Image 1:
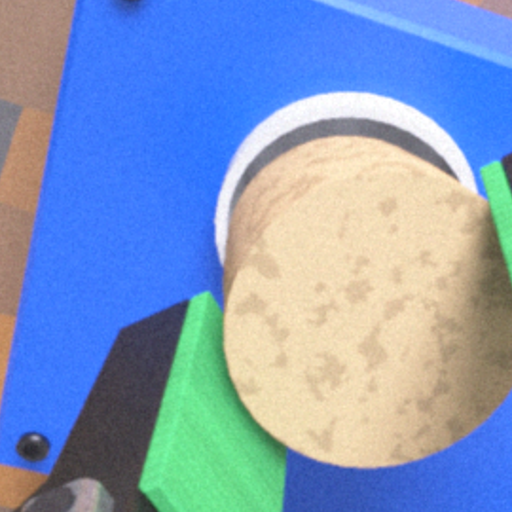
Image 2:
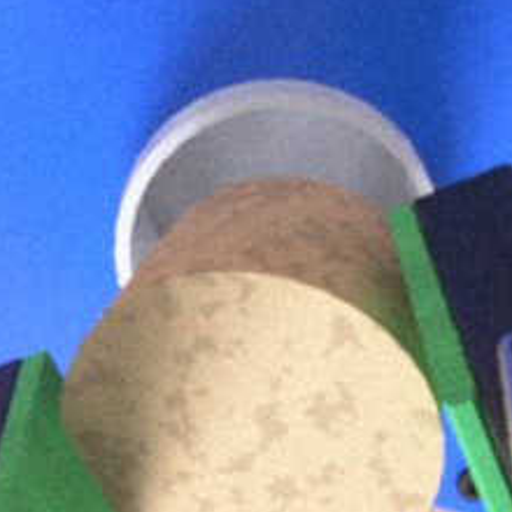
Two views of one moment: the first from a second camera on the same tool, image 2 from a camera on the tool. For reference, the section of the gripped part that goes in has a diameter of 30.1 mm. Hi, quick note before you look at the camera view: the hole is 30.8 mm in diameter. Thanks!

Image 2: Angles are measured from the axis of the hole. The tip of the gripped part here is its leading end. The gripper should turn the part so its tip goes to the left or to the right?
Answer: So the tip goes to the left.
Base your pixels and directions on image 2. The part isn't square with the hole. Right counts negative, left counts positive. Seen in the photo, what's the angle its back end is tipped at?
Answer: 12°
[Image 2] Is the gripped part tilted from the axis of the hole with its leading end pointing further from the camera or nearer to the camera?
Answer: Nearer
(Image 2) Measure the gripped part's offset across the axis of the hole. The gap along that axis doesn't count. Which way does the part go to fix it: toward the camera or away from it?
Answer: Toward the camera, 1.8 mm.
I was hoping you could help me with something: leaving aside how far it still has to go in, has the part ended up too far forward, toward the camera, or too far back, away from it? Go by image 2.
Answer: back
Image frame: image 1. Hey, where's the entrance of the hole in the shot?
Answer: (351, 235)
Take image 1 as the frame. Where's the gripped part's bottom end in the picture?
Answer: (344, 252)
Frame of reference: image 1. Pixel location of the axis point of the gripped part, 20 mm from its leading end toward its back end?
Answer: (382, 317)
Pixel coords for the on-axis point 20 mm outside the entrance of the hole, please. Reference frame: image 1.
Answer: (351, 310)
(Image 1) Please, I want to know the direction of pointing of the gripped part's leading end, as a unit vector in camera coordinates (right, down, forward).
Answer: [-0.30, -0.41, 0.86]
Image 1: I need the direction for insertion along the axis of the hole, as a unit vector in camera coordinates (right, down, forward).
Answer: [-0.10, -0.50, 0.86]
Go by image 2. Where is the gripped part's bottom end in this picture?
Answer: (293, 309)
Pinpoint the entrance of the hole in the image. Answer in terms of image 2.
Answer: (282, 257)
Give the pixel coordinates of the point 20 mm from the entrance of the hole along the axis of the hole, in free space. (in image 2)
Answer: (291, 345)
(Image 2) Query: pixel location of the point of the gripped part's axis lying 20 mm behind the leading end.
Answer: (256, 425)
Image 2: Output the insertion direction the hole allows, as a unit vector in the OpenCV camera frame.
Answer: [-0.10, -0.50, 0.86]
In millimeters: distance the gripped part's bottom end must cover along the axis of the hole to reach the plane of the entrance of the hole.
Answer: 8.7 mm
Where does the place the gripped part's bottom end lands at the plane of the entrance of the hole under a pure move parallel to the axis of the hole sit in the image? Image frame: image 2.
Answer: (289, 273)
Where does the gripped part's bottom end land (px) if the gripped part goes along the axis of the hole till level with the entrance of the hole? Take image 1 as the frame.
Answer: (345, 222)
